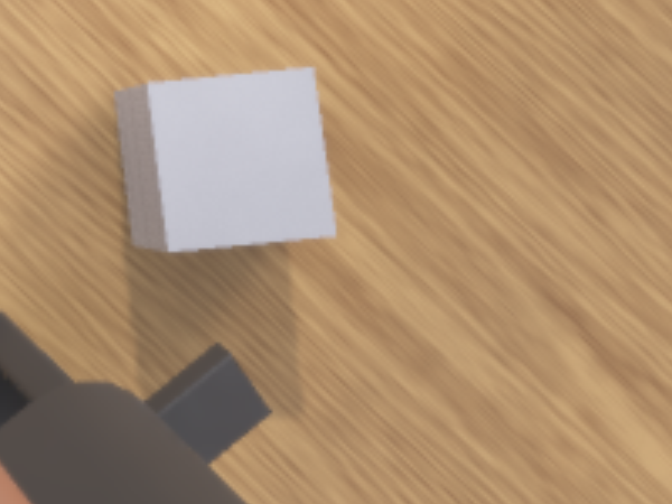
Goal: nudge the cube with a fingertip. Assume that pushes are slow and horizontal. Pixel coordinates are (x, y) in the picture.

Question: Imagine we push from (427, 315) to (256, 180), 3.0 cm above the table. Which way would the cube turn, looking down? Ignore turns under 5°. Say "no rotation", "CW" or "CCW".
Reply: no rotation
